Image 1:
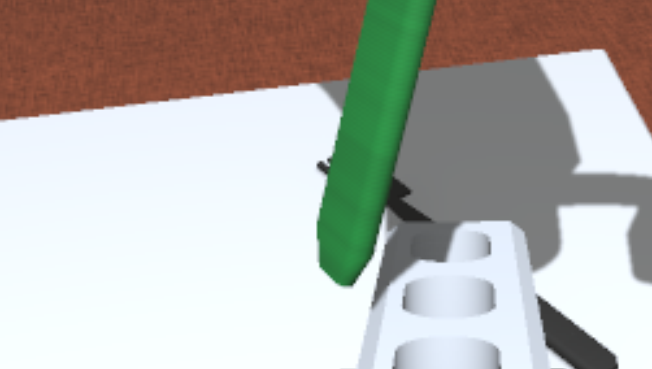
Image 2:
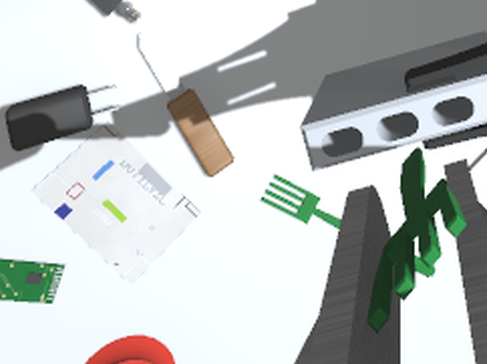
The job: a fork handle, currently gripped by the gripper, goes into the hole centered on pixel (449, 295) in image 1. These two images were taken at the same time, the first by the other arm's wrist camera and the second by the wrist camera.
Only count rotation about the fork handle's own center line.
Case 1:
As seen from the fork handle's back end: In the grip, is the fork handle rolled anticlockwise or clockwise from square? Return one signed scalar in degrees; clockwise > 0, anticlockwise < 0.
-31.9
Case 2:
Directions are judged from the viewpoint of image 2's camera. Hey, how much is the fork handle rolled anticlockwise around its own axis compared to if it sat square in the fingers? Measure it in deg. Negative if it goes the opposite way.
31.9
